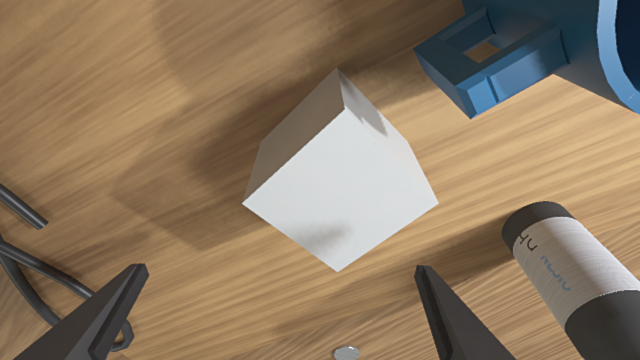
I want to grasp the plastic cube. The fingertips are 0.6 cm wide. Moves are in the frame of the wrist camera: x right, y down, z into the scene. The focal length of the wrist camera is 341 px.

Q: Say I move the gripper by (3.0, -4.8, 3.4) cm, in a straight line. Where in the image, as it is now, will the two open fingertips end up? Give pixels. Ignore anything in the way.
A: (261, 134) and (463, 137)

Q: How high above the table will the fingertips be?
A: 3.2 cm

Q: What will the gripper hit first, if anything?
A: Nothing
